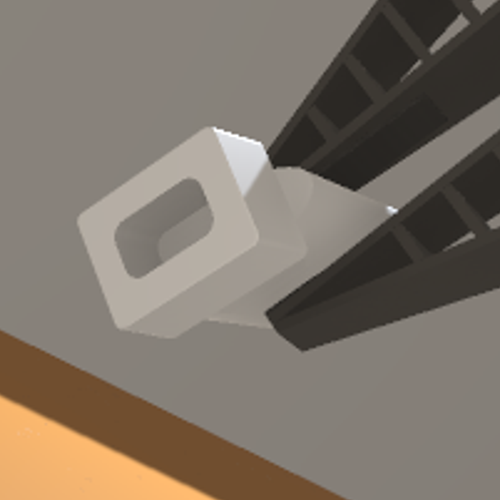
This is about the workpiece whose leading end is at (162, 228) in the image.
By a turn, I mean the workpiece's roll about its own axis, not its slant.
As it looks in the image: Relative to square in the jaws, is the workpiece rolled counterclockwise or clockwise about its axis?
clockwise

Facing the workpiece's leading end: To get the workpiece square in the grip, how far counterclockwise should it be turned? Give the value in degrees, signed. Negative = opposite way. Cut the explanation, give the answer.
12

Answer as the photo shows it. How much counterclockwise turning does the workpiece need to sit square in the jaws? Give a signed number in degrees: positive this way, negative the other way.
12

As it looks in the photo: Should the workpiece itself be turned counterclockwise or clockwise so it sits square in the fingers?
counterclockwise
